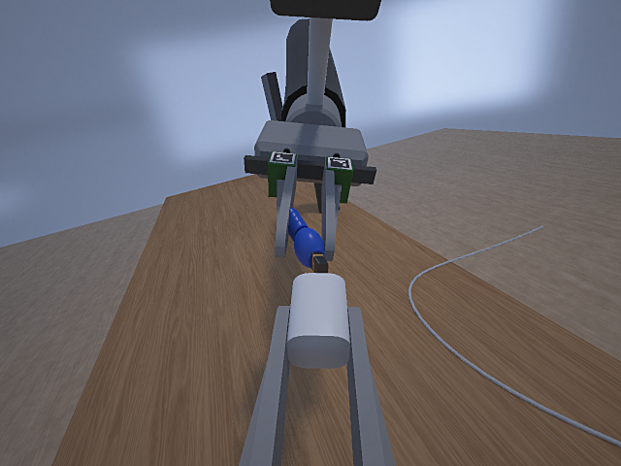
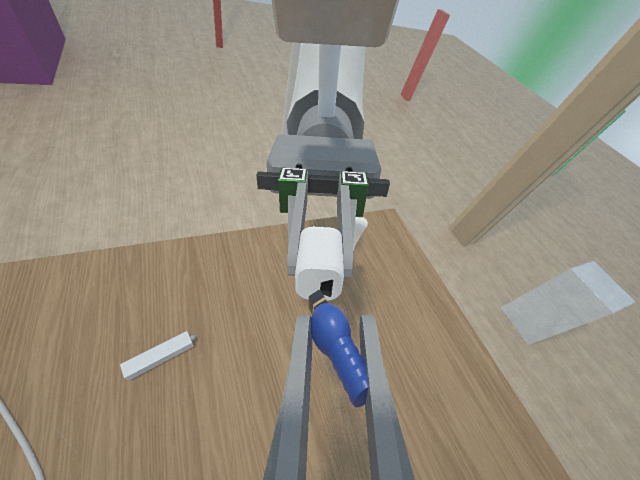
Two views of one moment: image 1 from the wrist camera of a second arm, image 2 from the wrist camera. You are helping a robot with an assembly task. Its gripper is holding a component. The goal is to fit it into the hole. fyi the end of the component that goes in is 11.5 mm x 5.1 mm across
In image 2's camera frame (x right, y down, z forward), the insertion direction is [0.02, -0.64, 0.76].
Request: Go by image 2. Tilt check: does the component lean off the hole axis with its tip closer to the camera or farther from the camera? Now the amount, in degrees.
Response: Farther, 1 degree

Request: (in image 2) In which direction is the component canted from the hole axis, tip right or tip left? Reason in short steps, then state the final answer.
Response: Tip at [313, 299]
30 mm back along its center line: [349, 365]
If it were straight, that would be at [309, 374]
The difference has a component of 39.8 px right
At about 3.04 px/mm, that's 39.8 / 3.04 = 13.1 mm
Its rear end leans asin(13.1 / 30) = 26° that way, so its tip points left
So: Left

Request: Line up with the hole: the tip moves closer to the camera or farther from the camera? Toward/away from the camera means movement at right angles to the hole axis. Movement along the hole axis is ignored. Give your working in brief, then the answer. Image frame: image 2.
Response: Image 2: tip at [313, 299], hole at [326, 288]
Image 1: tip at [323, 270], hole at [311, 291]
Let g be the gap along the axis, d the offset away from image 2's camera, and s the offset to the right in image 2
s ≈ -5.1 mm
In image 2 it looks 4.8 mm out along the axis: 0.77 g + 0.64 d + 0.02 s = 4.8
In image 1 it looks 9.2 mm out along the axis: 0.79 g - 0.61 d - 0.01 s = 9.2
Solving: g = 9.1 mm, d = -3.3 mm
So: Farther
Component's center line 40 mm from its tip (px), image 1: [290, 218]
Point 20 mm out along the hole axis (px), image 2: [325, 328]
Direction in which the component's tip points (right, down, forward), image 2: [-0.42, -0.58, 0.70]
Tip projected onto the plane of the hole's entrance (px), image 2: [314, 282]
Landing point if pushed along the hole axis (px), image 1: [323, 287]
